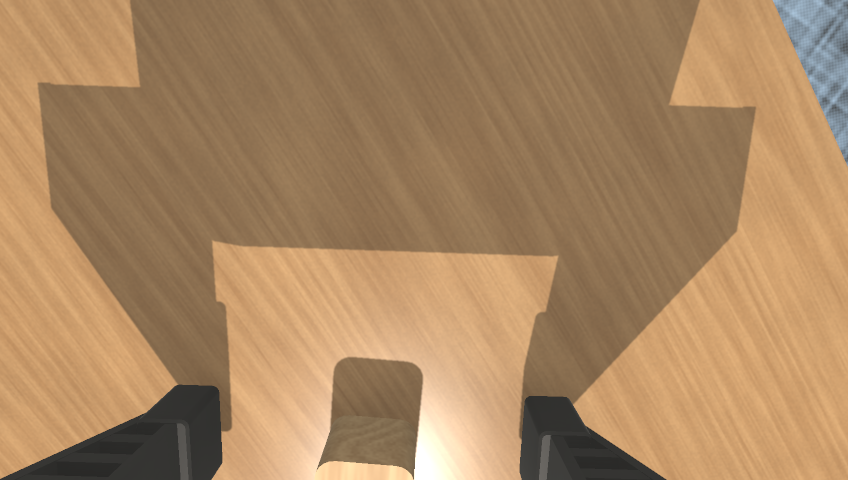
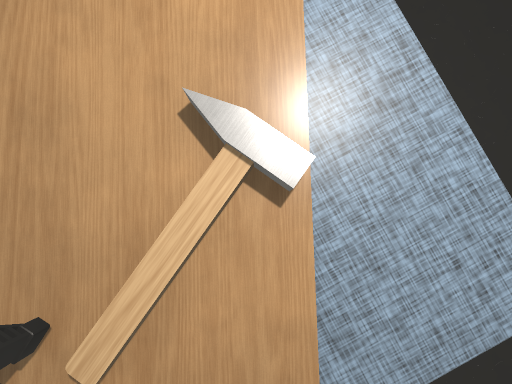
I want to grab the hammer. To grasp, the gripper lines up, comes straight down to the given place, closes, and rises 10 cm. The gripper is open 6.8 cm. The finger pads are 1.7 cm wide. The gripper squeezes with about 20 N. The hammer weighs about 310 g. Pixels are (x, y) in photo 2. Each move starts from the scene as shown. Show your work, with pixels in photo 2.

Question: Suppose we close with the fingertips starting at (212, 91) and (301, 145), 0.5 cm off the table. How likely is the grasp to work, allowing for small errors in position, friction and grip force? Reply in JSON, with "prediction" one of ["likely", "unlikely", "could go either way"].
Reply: Way in: a finger hits the hammer at (315, 156).
Answer: {"prediction": "unlikely"}

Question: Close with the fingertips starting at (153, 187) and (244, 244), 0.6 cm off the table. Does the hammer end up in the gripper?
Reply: Way in: clear.
The fingers overlap it by 1.1 cm from their tips.
Width at the pads: 2.0 cm
Once gripped, the pads press on it head-on.
Weight: about 310 g
Center of mass: (245, 155), 4.8 cm horizontally from the middle of where it's gripped
The pads can hold that.
Answer: Yes.

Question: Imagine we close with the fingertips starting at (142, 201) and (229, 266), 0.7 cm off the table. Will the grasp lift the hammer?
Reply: Way in: clear.
The fingers overlap it by 1.0 cm from their tips.
Width at the pads: 2.0 cm
Once gripped, the pads press on it head-on.
Weight: about 310 g
Center of mass: (245, 155), 6.2 cm horizontally from the middle of where it's gripped
The pads can hold that.
Answer: Yes.
